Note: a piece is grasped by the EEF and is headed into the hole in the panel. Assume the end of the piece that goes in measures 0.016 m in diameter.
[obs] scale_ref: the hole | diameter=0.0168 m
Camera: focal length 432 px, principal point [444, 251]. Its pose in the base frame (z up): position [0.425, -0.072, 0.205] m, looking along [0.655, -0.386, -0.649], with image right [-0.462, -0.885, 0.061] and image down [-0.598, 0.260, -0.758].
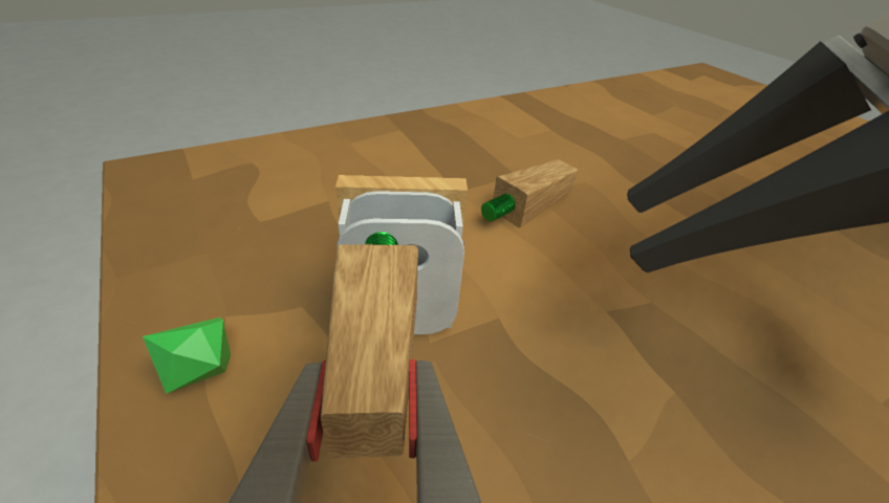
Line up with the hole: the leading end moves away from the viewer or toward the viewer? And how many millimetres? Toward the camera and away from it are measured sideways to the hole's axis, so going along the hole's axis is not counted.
12.6 mm away

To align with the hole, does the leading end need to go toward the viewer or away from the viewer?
away

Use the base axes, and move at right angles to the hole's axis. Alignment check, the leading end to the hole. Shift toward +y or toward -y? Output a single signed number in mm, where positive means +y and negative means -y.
-12.6

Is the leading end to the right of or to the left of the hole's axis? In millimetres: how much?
14.5 mm left

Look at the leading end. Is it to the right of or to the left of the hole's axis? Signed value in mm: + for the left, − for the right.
14.5

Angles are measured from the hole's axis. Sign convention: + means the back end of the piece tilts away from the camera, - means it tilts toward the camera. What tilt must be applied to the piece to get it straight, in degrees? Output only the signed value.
+5

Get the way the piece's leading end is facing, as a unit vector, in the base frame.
[0.91, -0.41, -0.09]

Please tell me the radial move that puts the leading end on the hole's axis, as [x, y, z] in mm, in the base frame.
[-5.8, -12.6, -13.3]

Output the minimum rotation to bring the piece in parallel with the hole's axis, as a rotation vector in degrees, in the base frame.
[-2, -5, -1]

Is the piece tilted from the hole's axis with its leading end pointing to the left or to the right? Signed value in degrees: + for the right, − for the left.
0
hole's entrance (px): [411, 258]
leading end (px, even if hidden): [381, 245]
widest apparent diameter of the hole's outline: 34 px
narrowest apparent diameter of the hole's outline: 25 px
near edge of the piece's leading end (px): [381, 232]
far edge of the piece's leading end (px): [381, 257]
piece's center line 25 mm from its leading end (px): [378, 279]
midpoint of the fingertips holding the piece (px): [370, 369]
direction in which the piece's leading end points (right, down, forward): [-0.07, -0.58, 0.81]
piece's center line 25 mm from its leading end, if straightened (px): [377, 283]
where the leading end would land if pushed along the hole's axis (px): [382, 236]
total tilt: 5 deg
